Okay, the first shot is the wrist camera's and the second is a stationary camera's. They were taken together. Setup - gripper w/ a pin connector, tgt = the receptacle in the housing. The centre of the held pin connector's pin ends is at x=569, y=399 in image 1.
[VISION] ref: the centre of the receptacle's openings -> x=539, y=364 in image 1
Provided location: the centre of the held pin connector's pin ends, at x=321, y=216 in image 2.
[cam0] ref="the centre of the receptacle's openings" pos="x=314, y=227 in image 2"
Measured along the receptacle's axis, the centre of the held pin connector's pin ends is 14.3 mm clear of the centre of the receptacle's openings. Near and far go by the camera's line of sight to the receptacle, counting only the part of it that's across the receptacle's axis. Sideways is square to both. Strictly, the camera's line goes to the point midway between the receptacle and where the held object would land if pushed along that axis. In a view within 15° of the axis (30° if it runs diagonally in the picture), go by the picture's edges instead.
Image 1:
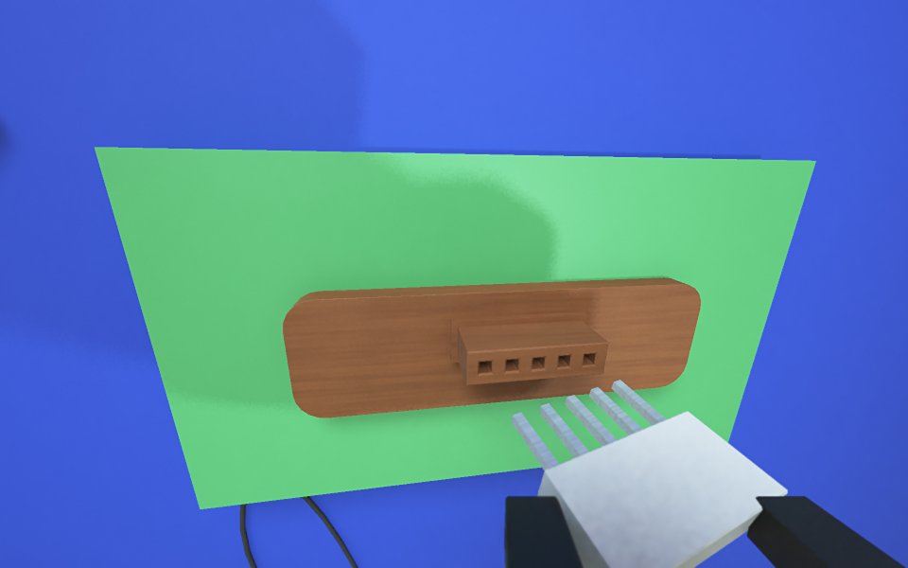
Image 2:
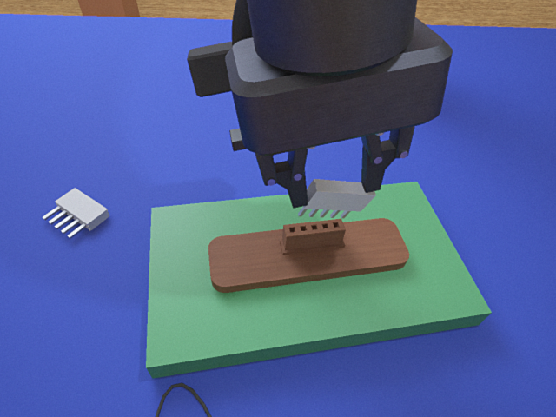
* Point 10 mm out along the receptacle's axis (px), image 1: x=553, y=383
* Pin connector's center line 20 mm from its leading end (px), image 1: x=633, y=469
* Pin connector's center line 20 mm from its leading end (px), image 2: x=334, y=200
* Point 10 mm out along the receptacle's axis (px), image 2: x=316, y=218
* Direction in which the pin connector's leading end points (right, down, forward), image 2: [-0.33, 0.51, 0.80]
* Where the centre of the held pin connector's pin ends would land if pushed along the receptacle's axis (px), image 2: x=318, y=229
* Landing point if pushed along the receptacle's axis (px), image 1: x=546, y=369

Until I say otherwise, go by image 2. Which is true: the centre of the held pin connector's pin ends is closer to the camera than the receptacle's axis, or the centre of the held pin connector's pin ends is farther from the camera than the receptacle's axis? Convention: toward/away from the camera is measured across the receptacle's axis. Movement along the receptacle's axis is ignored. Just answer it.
Closer

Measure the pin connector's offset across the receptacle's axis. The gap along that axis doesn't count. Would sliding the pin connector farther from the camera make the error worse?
No

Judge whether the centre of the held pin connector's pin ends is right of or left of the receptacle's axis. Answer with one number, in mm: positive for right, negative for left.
3.1

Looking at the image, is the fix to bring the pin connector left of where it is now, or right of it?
The fix is to bring it left.

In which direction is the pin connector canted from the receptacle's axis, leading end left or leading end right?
Left

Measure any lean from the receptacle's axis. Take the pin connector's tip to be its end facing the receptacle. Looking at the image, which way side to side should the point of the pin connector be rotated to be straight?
Right

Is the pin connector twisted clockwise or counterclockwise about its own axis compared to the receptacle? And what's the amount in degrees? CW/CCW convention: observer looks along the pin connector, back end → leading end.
0 degrees

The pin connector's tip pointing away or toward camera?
away

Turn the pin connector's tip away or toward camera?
toward

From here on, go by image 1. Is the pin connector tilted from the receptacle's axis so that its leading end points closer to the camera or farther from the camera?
Closer

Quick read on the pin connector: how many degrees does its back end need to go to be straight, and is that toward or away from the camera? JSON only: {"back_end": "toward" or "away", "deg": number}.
{"back_end": "toward", "deg": 17}
